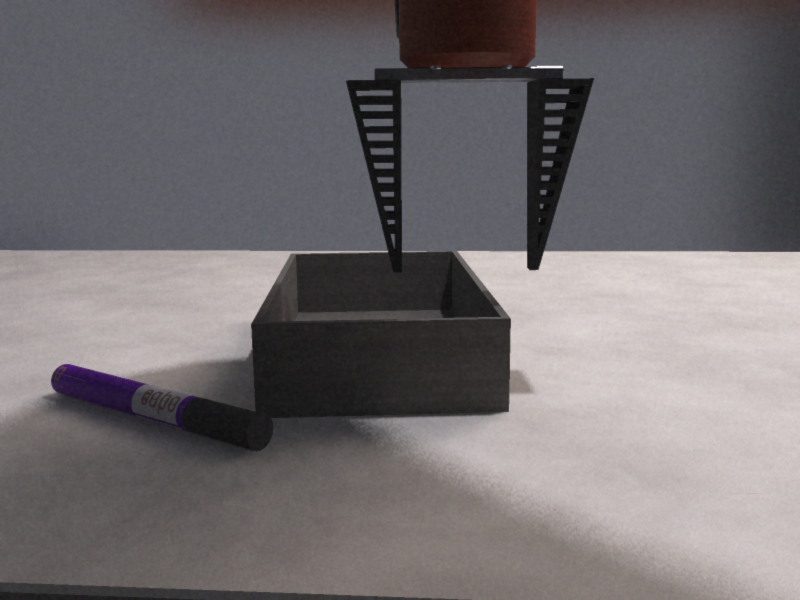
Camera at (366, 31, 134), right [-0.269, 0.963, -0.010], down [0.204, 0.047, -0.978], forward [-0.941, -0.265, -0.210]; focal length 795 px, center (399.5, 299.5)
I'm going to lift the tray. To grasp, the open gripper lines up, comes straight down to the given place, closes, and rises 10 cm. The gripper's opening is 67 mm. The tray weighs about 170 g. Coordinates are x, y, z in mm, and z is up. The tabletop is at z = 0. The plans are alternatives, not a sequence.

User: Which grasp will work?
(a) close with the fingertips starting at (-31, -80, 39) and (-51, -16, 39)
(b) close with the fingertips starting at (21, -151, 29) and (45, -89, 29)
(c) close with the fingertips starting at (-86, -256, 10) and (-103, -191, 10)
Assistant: (a)

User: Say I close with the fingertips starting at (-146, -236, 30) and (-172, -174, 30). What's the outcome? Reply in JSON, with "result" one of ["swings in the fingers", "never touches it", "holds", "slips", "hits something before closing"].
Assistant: {"result": "hits something before closing"}
